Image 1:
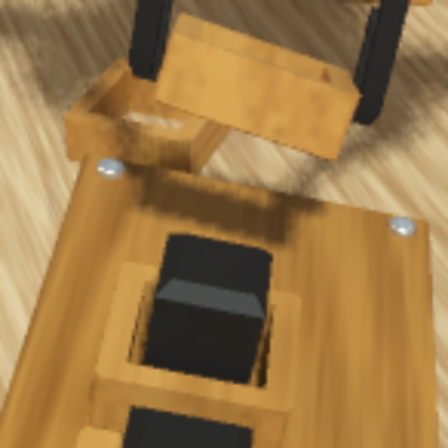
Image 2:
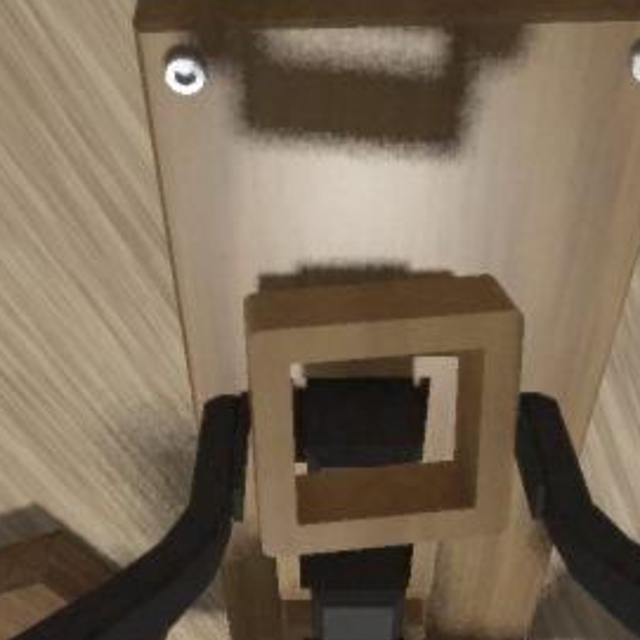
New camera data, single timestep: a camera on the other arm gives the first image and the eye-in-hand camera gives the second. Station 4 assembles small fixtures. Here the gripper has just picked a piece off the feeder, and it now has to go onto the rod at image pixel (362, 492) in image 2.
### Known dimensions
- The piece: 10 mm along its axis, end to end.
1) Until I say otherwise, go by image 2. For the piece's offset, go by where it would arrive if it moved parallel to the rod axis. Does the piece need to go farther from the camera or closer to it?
Farther from the camera, by 28.2 mm.

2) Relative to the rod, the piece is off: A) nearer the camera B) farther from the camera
A

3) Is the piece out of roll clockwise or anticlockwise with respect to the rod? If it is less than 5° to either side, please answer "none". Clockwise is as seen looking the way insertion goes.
none

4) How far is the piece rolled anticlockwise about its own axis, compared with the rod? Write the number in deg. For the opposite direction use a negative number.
-0.6

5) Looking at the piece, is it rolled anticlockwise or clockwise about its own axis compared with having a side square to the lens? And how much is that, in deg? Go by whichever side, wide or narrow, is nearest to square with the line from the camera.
Clockwise, 17.3°

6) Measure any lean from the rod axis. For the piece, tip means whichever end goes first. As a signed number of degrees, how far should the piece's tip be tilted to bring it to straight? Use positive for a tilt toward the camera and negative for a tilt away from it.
+19.1°

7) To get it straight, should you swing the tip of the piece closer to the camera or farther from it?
closer
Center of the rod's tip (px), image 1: (218, 263)
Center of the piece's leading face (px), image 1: (244, 116)
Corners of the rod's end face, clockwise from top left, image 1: (182, 232), (261, 247), (255, 295), (173, 279)
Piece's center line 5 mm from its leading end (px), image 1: (255, 83)
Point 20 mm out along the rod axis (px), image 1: (245, 134)
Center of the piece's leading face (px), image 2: (371, 394)
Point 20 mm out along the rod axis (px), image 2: (369, 627)
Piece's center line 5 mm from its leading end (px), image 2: (379, 417)
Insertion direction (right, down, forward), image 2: [0.01, -0.73, 0.68]
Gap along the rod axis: 6.9 mm
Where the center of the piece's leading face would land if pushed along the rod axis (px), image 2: (368, 349)
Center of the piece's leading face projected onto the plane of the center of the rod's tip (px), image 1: (235, 156)

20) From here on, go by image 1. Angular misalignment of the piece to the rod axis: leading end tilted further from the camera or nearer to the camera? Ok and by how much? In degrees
Nearer, 19.7°

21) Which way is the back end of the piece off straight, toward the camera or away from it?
Away from the camera, by 19.7°.
